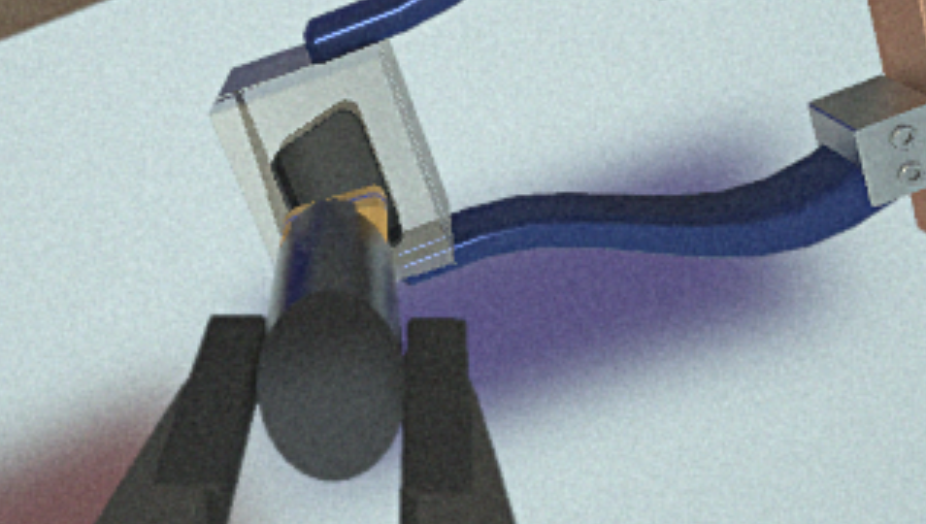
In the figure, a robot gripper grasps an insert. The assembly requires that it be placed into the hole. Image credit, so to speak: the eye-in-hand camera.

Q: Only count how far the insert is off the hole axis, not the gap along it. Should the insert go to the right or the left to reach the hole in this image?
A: The left

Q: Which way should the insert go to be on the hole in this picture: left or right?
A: left

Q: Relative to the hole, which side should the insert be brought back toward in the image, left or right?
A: Left

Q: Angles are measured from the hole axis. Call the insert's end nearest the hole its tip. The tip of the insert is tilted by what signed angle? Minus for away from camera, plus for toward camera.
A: -4.8°

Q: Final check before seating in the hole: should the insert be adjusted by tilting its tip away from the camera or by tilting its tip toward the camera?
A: It should be adjusted by tilting its tip 4.8° toward the camera.

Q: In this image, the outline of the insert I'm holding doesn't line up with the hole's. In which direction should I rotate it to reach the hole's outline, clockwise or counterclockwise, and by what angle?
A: Counterclockwise, 19.0°.

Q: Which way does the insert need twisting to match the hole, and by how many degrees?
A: Counterclockwise, 19.0°

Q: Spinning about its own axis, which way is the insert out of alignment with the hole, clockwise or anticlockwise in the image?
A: It's out clockwise.

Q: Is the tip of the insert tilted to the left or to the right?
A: The tip is tilted to the left.
